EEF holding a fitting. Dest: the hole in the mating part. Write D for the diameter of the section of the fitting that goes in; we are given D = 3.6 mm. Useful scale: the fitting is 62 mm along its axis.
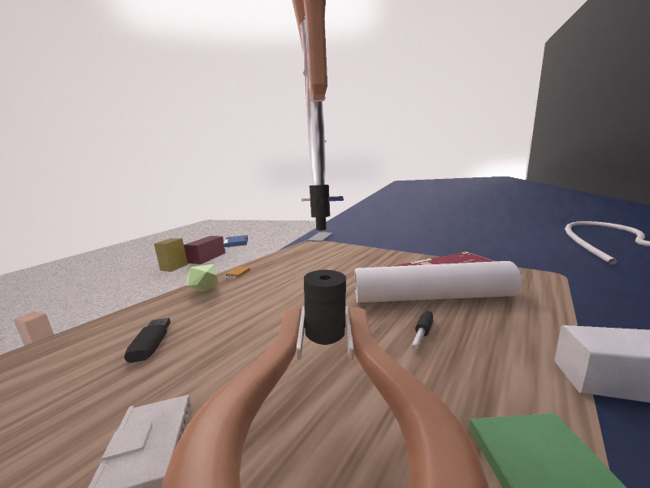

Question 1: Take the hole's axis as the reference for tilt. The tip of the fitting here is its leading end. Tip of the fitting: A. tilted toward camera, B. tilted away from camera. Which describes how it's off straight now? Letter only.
A
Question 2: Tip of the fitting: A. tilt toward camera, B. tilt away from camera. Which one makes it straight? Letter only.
B
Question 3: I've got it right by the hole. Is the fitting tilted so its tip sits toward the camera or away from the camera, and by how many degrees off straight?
Tip toward the camera, 4°
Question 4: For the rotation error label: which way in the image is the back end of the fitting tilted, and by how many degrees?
Left, 3°
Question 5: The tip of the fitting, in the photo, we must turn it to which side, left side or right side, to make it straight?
left
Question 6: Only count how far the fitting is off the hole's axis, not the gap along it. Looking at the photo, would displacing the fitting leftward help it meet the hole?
No
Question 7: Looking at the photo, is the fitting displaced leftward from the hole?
Yes
